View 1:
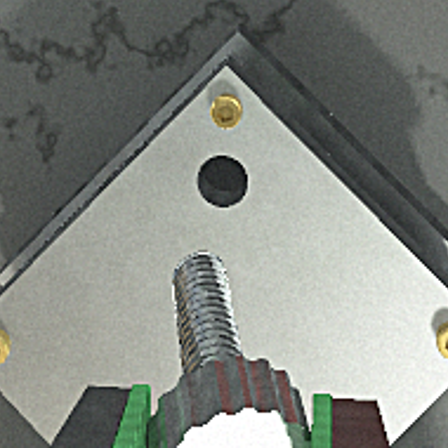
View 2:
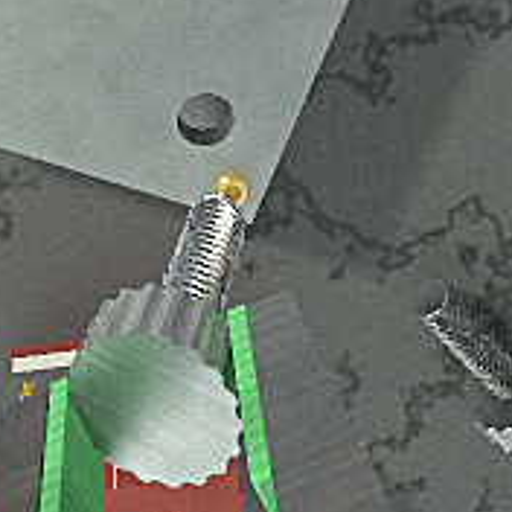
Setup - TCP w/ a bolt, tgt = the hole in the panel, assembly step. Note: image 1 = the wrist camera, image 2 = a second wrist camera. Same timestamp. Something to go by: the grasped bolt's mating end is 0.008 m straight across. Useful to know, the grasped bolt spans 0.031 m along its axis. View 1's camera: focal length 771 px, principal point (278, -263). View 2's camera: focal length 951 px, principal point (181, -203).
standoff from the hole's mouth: 24.9 mm
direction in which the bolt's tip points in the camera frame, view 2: [0.26, -0.22, 0.94]
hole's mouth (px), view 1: (222, 181)
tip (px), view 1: (198, 275)
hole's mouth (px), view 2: (205, 119)
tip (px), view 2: (219, 218)

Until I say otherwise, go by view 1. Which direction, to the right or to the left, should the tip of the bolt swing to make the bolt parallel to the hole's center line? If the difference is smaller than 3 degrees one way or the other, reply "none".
right

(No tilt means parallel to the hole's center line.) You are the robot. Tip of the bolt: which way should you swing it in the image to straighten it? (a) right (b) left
a
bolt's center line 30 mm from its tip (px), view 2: (155, 401)
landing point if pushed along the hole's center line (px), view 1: (222, 181)

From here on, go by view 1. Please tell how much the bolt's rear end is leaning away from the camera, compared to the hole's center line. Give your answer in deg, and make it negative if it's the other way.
1

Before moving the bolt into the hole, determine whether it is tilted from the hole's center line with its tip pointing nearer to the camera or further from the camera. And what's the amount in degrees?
nearer, 1 degree
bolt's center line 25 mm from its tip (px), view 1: (224, 438)
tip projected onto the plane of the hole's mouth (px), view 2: (205, 120)

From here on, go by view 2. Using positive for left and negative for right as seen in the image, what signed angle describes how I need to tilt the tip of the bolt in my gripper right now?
18°
